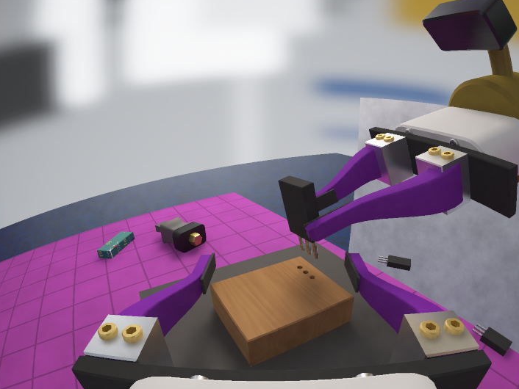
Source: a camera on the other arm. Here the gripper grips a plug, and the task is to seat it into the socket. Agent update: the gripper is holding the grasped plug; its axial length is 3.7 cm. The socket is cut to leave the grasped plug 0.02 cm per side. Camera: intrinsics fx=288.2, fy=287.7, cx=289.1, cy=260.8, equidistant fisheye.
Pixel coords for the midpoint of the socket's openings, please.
(305, 272)

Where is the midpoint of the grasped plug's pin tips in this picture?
(309, 253)

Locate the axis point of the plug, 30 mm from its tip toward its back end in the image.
(298, 196)

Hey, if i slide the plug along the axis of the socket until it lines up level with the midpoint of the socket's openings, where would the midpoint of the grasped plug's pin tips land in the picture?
(309, 265)

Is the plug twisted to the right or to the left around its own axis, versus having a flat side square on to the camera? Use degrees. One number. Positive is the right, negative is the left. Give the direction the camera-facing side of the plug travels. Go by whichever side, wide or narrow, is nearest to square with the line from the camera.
33.2

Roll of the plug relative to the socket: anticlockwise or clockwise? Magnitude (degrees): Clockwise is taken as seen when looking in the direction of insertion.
anticlockwise, 3.8°

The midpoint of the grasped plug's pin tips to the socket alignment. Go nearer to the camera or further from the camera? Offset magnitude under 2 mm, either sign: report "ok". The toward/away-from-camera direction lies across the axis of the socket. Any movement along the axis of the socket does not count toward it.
nearer

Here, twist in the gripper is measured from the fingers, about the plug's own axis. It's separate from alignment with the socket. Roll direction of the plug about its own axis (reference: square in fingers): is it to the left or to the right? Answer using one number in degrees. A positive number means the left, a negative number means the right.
-18.3

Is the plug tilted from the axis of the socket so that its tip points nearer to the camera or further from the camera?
further

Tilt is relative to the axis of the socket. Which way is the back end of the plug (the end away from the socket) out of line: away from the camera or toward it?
Toward it
